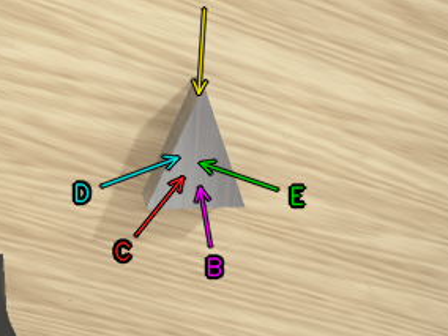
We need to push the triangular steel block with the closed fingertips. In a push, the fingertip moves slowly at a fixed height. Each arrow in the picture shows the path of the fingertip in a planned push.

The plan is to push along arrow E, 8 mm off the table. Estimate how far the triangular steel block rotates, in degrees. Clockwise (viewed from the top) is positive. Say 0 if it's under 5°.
22
